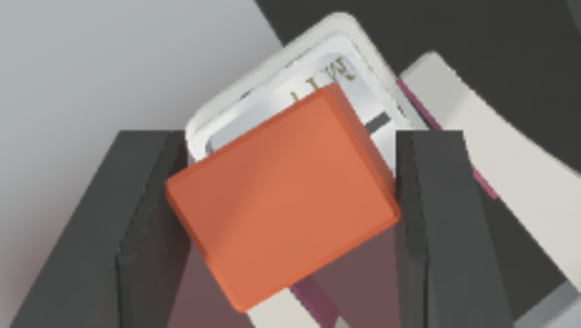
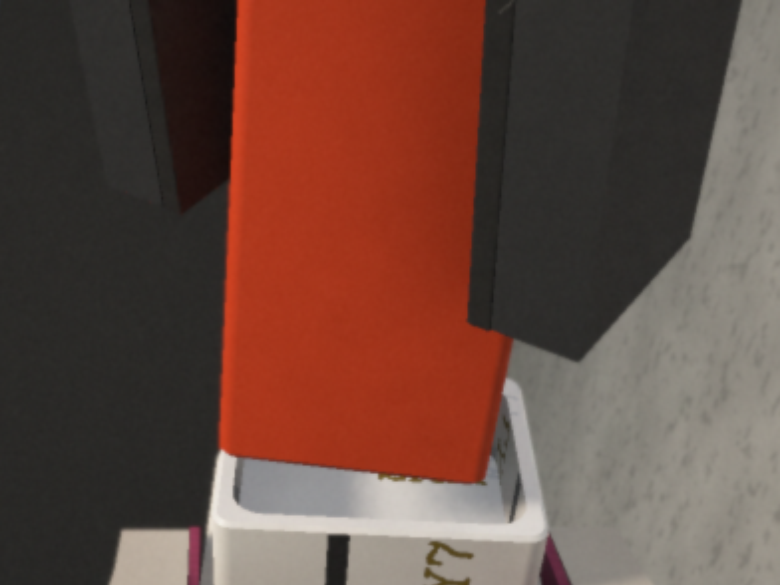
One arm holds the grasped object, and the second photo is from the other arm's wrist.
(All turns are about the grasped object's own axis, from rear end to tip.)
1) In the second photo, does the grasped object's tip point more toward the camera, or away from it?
away
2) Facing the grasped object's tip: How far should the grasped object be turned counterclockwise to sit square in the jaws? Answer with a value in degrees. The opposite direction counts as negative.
31
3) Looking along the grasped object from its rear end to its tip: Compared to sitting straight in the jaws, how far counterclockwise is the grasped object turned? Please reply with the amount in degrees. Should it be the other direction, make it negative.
31
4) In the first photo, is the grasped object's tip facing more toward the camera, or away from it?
away
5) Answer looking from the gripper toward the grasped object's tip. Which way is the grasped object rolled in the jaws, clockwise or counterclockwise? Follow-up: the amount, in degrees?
31° counterclockwise
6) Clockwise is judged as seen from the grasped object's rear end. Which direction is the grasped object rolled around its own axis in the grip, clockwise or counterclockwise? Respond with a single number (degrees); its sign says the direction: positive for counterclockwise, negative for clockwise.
31
